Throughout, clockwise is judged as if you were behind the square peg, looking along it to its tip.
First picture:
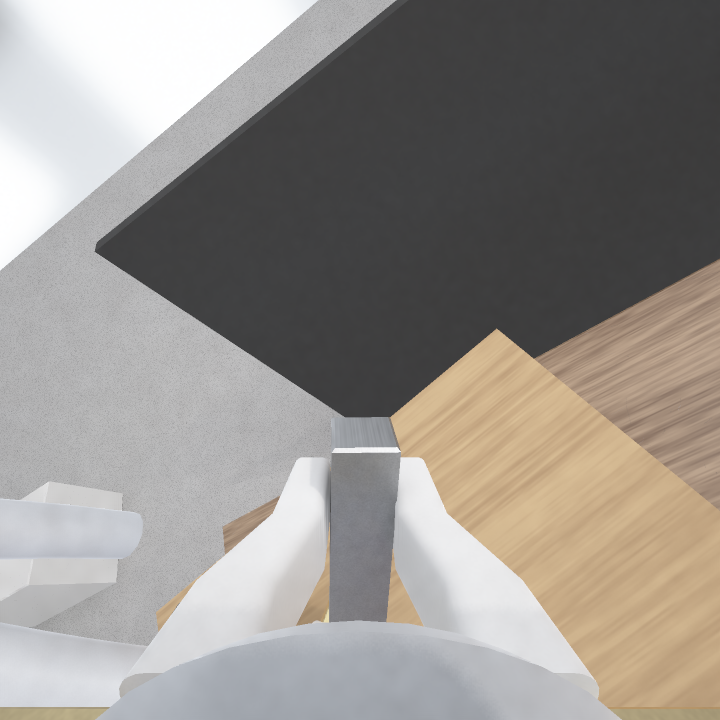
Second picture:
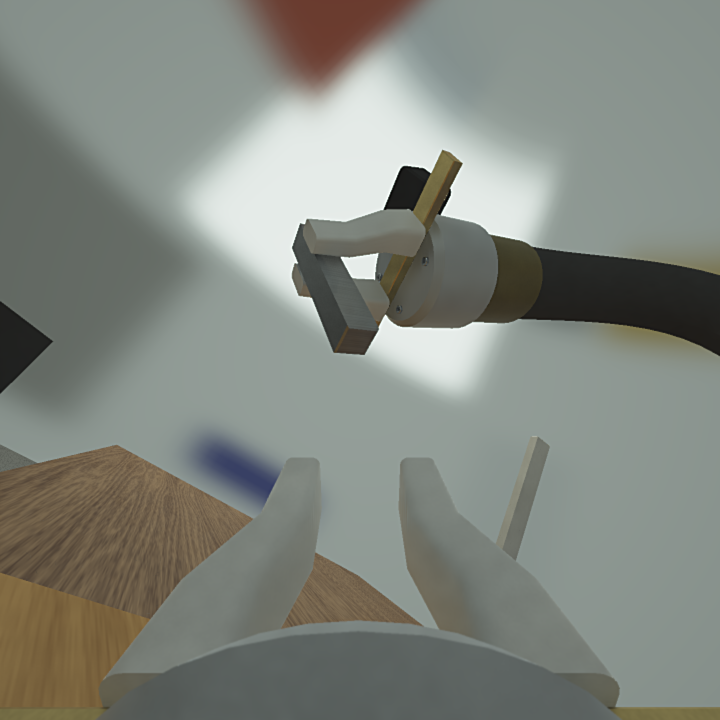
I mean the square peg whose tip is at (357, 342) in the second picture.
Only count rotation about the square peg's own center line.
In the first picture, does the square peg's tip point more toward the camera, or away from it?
away
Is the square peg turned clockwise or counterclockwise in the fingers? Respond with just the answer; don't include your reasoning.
counterclockwise
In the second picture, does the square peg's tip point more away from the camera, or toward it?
toward
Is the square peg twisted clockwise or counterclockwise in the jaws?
counterclockwise
